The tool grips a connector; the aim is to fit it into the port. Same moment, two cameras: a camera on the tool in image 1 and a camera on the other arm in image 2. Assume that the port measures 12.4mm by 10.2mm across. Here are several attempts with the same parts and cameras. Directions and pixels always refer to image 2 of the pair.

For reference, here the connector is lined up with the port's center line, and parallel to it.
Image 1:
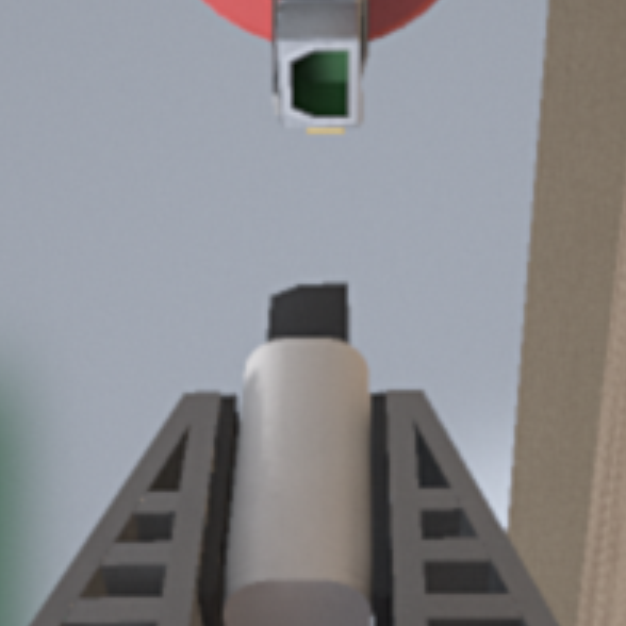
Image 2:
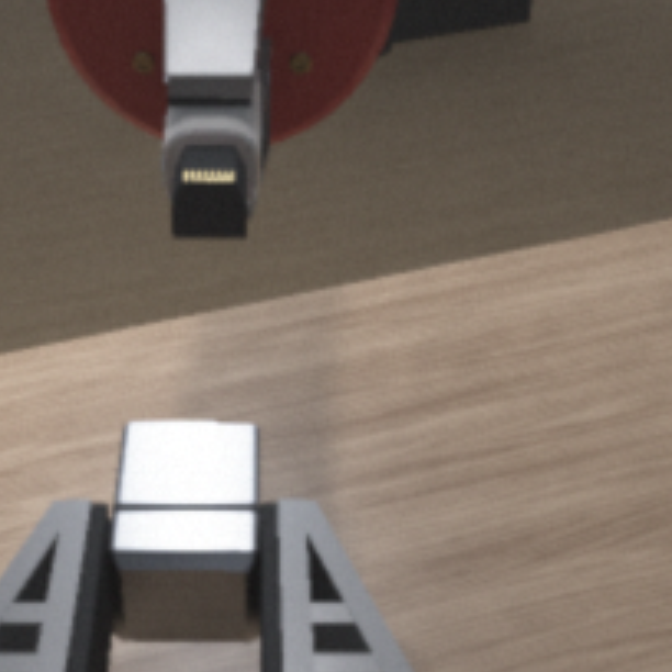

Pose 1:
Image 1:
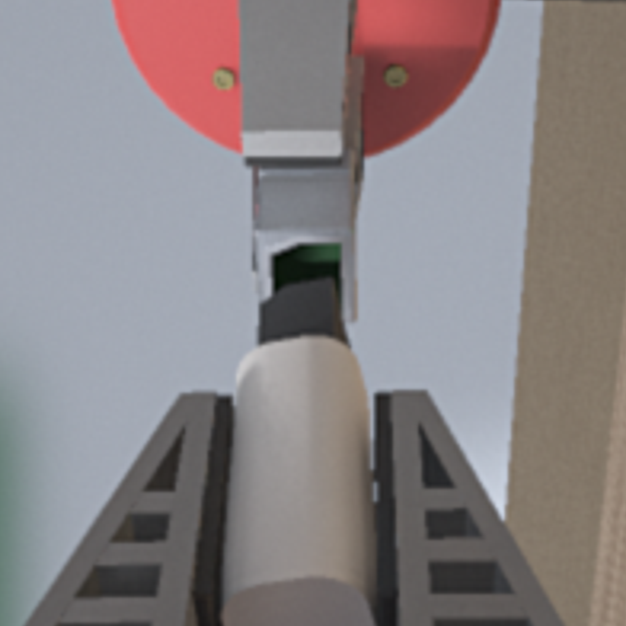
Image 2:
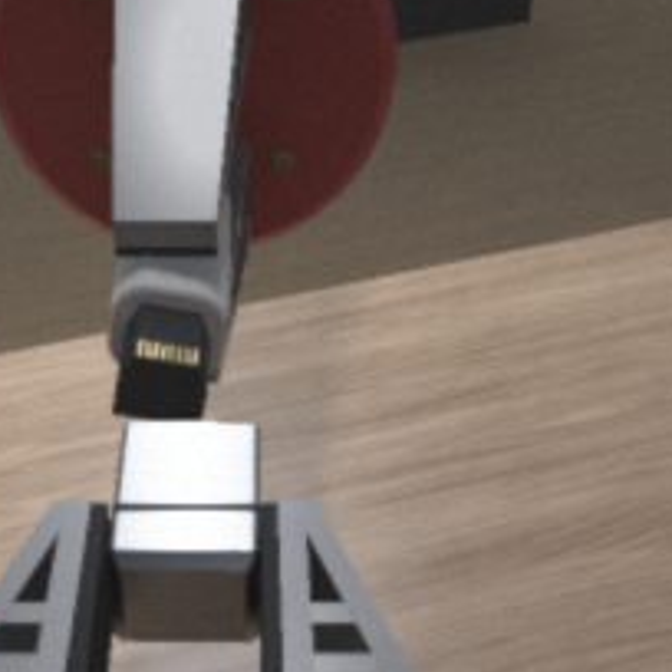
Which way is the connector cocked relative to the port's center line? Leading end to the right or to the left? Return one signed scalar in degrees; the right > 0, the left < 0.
0
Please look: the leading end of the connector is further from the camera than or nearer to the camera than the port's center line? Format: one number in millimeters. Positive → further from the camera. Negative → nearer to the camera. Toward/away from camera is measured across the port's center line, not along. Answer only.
0.8
